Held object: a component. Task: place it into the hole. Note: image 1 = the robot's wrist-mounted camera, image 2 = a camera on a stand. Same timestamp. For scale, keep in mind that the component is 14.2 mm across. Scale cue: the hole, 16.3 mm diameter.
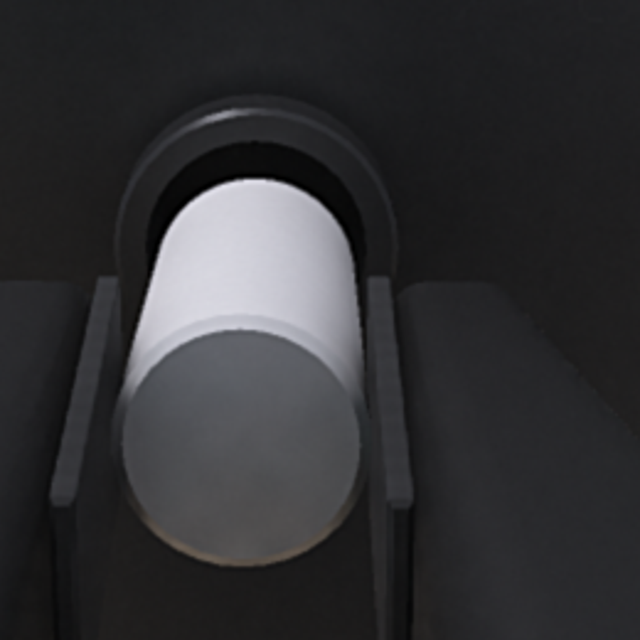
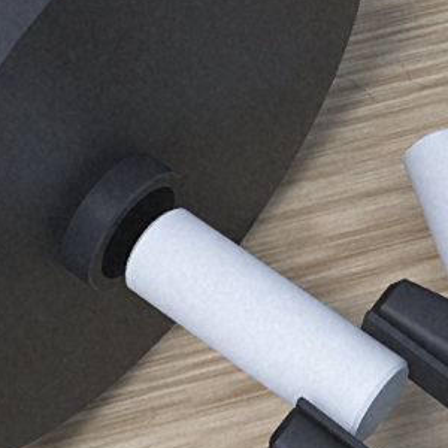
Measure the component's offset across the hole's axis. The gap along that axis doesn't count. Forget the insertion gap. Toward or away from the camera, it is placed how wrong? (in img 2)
Too far away from the camera
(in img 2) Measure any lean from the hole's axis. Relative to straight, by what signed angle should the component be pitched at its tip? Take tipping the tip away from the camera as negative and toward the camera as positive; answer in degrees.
+3°
